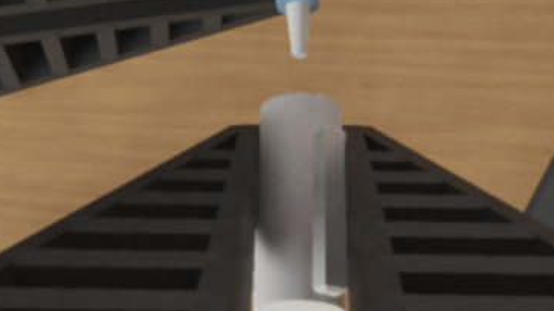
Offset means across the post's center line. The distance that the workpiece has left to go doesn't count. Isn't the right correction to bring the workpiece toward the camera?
Yes
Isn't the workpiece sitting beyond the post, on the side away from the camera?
Yes
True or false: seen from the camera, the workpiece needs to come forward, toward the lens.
True
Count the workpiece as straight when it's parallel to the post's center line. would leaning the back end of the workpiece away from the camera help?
yes
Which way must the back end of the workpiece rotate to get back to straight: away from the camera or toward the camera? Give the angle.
Away from the camera, 8°
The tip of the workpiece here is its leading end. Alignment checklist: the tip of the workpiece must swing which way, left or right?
left
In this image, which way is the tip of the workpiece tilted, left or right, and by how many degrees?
Right, 2 degrees
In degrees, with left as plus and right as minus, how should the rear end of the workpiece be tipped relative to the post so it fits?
-2°
